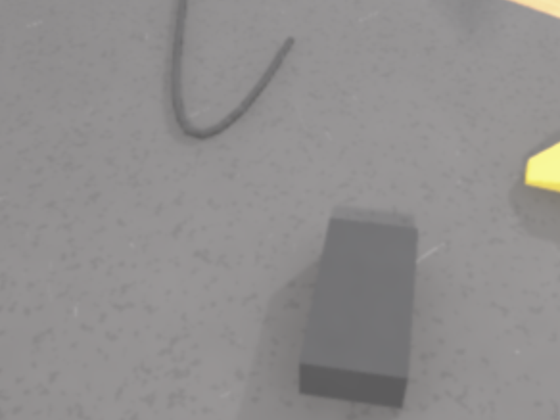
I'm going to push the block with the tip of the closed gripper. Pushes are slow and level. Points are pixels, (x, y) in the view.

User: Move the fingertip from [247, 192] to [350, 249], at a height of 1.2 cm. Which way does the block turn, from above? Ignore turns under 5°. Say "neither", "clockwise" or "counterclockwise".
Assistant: clockwise
